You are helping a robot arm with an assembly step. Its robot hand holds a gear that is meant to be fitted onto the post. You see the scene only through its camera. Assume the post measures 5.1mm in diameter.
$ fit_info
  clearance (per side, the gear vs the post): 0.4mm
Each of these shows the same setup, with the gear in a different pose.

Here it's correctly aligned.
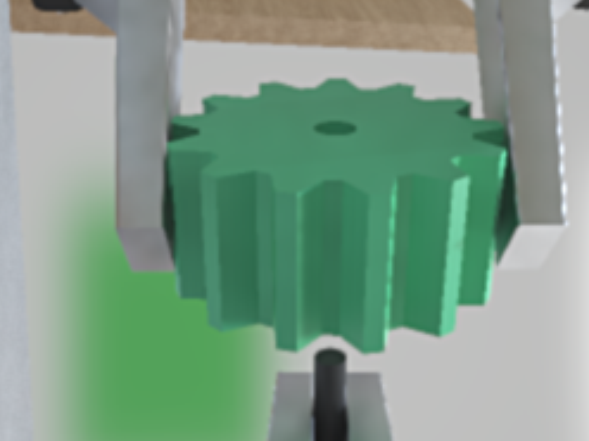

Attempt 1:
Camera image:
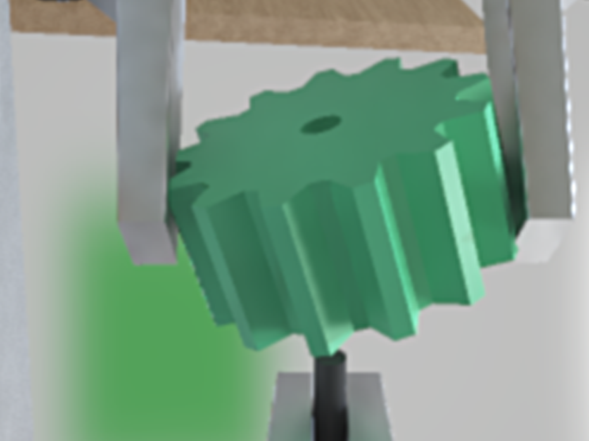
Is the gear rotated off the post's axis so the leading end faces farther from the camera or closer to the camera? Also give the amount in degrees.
Farther, 2 deg
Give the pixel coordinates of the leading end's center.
[360, 261]
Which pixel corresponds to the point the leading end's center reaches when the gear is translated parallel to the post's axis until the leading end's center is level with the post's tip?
[356, 356]

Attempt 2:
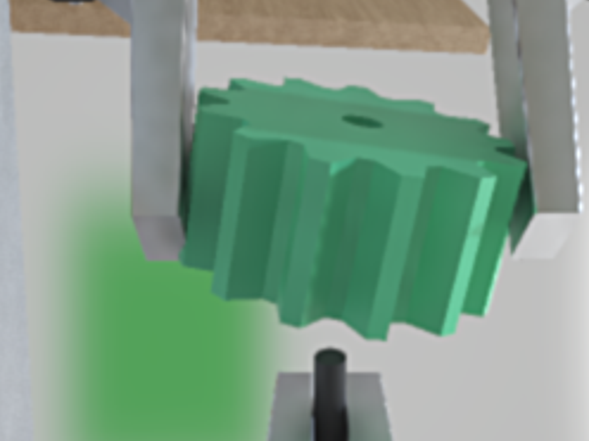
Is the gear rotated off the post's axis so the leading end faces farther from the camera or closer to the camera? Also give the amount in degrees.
Closer, 5 deg
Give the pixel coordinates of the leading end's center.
[333, 266]
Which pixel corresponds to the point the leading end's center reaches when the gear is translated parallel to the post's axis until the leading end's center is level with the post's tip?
[331, 355]

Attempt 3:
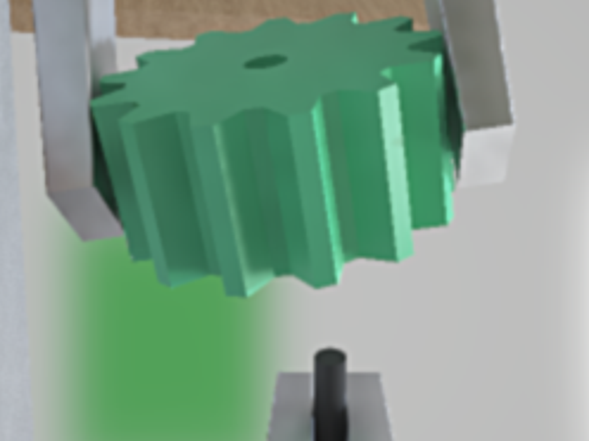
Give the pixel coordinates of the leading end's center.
[290, 214]
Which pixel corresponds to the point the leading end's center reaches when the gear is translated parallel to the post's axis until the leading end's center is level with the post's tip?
[291, 362]

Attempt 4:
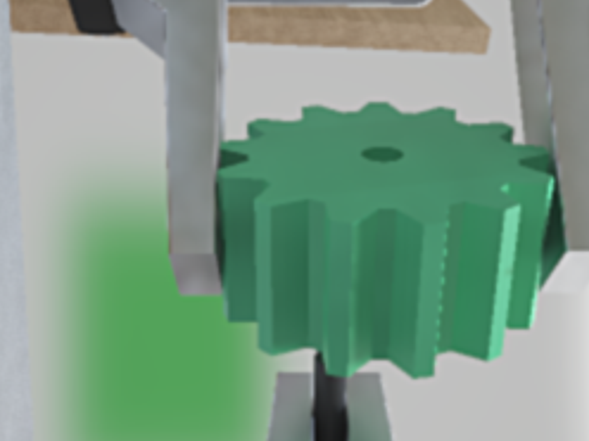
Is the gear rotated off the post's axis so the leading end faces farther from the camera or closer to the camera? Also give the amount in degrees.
0 deg
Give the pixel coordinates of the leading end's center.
[376, 292]
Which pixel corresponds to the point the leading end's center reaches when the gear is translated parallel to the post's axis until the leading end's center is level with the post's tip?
[373, 357]

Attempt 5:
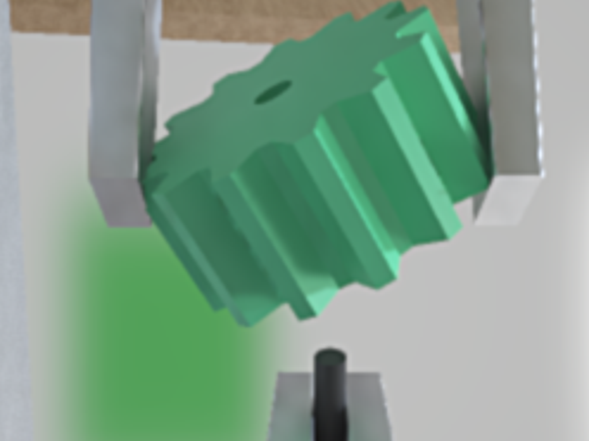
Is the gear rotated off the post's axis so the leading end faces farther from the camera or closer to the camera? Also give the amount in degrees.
Farther, 2 deg
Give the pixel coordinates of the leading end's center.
[346, 221]
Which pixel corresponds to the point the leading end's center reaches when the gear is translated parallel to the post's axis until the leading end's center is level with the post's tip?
[342, 351]
